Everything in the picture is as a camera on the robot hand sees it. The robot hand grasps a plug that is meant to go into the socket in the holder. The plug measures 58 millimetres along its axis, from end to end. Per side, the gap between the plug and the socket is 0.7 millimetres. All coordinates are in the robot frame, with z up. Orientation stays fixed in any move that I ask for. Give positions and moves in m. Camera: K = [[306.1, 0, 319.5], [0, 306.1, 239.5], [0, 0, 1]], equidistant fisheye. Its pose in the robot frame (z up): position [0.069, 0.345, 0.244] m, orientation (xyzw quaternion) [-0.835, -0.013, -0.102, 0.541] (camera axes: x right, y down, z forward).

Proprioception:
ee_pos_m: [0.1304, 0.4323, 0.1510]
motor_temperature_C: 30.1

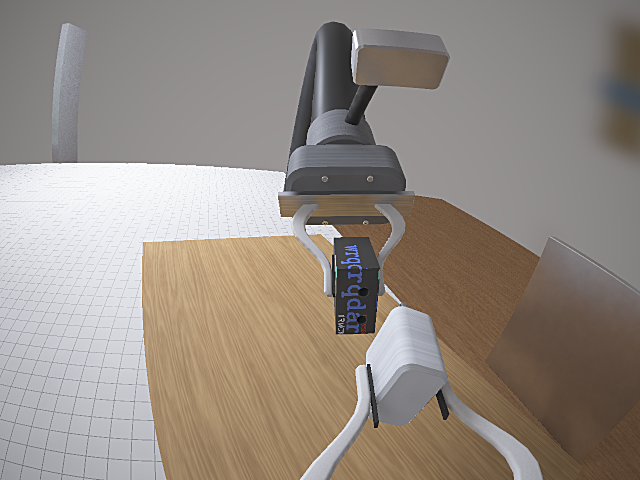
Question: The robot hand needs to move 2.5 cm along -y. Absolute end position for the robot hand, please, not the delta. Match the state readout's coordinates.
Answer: [0.1304, 0.4073, 0.1510]
